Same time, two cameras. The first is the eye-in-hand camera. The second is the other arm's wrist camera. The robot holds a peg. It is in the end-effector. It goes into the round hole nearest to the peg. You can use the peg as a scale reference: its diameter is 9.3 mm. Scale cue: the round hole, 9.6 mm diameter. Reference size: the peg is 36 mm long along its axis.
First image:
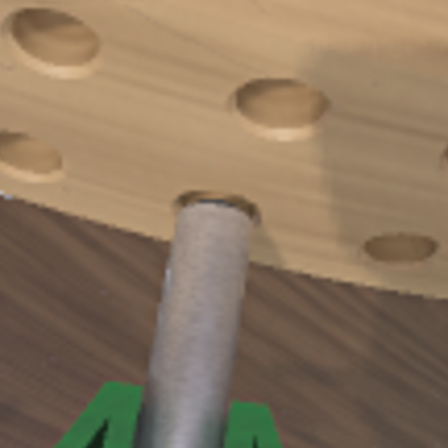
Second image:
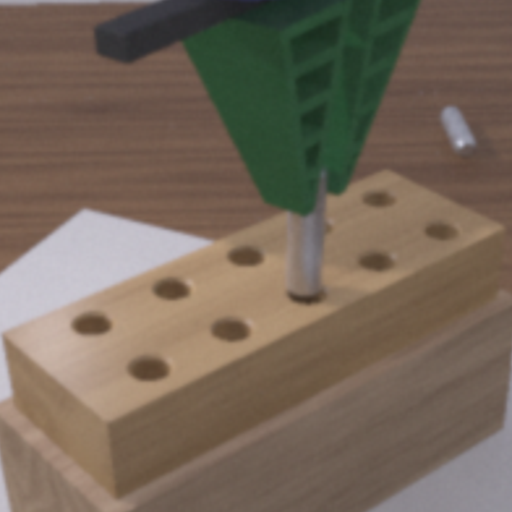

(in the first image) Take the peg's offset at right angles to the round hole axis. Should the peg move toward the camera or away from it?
away
